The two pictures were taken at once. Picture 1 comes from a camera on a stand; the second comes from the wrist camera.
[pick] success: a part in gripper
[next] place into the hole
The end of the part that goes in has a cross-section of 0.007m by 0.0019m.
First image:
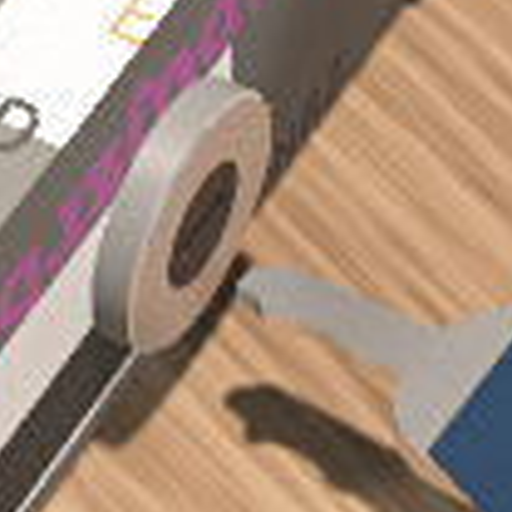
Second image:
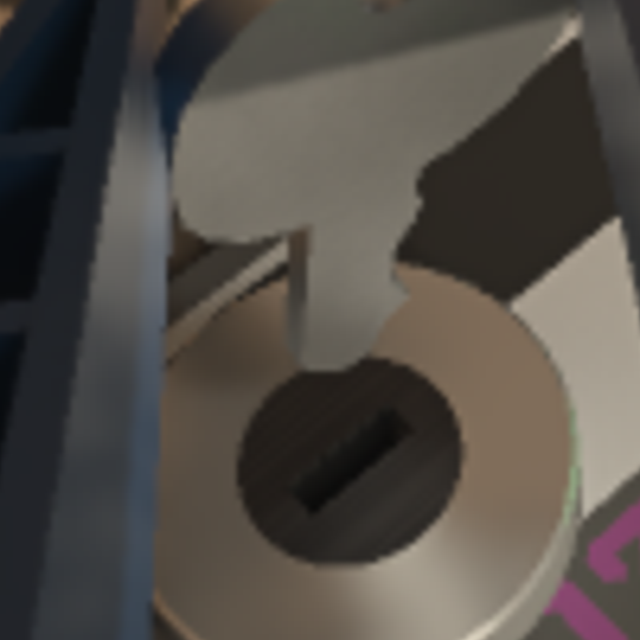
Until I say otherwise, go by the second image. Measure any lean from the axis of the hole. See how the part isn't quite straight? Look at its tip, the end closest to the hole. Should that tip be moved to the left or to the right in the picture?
Right

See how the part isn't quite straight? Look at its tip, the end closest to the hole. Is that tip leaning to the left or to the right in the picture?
Left

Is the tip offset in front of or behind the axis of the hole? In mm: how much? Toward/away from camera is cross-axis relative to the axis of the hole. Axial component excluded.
3.5 mm behind

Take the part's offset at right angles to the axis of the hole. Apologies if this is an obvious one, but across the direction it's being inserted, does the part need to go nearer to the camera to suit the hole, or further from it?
nearer

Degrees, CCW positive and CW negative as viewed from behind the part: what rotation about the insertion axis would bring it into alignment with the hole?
8°

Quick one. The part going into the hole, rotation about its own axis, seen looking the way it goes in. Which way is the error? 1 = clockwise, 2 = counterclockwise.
1

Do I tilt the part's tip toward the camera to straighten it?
Yes.

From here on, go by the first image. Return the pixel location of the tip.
[243, 284]

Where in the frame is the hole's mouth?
[203, 224]

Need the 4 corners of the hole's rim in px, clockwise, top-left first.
[223, 188], [223, 205], [182, 261], [182, 244]

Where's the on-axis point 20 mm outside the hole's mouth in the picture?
[394, 310]

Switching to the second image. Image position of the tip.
[344, 350]

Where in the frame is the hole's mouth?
[350, 458]

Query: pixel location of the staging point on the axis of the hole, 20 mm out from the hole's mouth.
[314, 267]

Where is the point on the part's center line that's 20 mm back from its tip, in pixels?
[361, 164]

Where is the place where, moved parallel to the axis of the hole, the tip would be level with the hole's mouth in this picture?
[353, 400]

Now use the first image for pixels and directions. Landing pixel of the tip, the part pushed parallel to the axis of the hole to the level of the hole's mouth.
[190, 260]

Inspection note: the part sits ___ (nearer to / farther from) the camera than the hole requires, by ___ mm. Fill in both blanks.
Farther from, 0.9 mm

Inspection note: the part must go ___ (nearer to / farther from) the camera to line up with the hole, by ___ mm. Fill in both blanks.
Nearer to, 0.9 mm
